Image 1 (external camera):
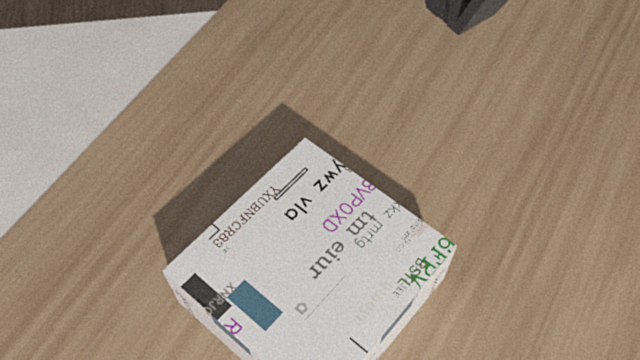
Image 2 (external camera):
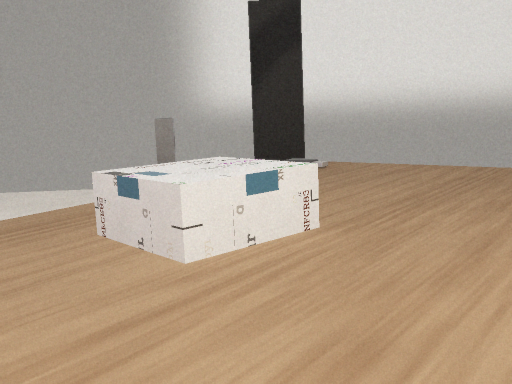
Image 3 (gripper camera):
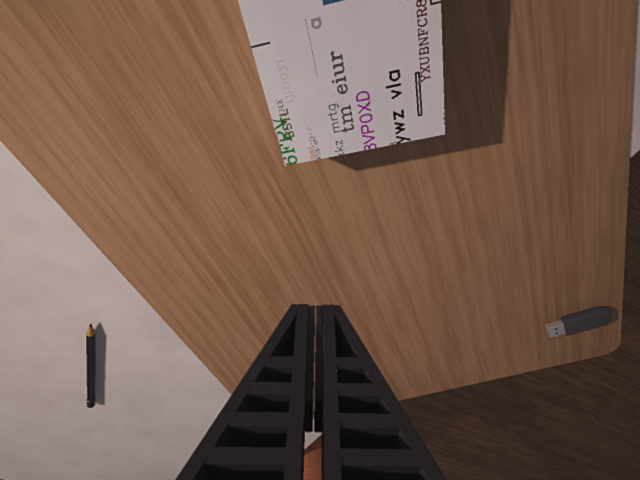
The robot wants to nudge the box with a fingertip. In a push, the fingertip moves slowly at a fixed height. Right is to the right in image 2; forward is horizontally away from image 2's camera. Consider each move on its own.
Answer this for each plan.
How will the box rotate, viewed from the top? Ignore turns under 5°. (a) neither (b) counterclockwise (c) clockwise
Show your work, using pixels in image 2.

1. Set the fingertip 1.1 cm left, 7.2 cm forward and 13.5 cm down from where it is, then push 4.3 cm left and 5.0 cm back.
Center of mass: (205, 199)
Path: (259, 182) to (184, 197)
Looking along the push, its line passes 3.0 cm right of the center of mass.
Pushing on the right turns it counterclockwise.
Answer: b

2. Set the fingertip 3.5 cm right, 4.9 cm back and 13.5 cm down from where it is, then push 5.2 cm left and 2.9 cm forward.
Center of mass: (205, 199)
Path: (368, 217) to (248, 209)
The line of the push goes through the center of mass.
That leaves almost no lever to turn it.
Answer: a
